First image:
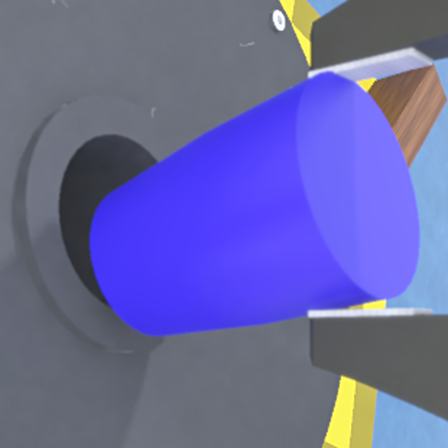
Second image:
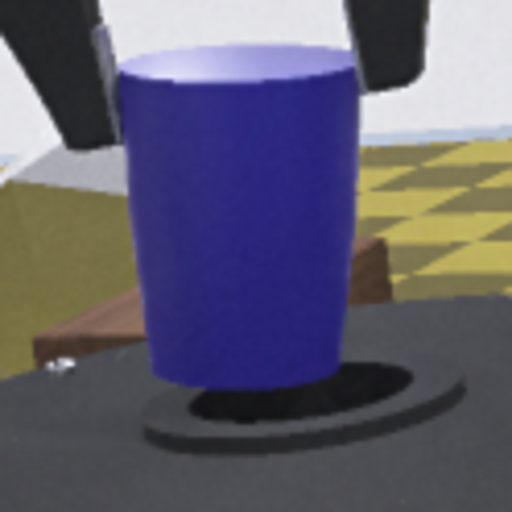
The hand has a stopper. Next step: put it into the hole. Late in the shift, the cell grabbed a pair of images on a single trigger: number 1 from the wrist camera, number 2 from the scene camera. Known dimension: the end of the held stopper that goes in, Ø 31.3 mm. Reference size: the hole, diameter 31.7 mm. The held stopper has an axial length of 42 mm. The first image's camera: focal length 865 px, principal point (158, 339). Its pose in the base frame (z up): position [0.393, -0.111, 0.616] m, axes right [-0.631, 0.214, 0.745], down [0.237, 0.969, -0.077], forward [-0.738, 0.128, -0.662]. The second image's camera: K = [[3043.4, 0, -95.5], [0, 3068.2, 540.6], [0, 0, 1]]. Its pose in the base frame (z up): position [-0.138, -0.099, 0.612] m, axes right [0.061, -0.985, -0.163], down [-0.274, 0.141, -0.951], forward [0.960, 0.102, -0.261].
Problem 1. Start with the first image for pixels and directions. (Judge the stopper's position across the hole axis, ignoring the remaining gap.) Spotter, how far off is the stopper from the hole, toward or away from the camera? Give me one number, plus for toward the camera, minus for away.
+1.6 mm

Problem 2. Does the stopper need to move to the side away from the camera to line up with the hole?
Yes

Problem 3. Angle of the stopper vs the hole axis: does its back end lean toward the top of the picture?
Yes

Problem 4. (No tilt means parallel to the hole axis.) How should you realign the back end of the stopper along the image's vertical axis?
Tilt it down
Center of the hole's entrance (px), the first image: (126, 223)
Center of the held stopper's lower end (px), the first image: (146, 261)
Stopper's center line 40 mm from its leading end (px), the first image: (349, 189)
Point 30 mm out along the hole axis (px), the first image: (266, 191)
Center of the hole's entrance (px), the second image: (300, 392)
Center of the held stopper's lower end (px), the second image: (245, 365)
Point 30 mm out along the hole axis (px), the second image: (271, 179)
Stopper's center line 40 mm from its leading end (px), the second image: (240, 78)
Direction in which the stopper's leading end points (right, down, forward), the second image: [0.05, 0.95, 0.30]
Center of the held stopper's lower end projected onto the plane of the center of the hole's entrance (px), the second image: (249, 396)
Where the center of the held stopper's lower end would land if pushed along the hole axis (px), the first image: (128, 264)

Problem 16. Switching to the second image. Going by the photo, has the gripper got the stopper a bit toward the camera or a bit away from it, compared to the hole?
A bit away from the camera, 1.6 mm.

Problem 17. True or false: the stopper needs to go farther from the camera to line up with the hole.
False

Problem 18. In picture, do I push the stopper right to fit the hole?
Yes
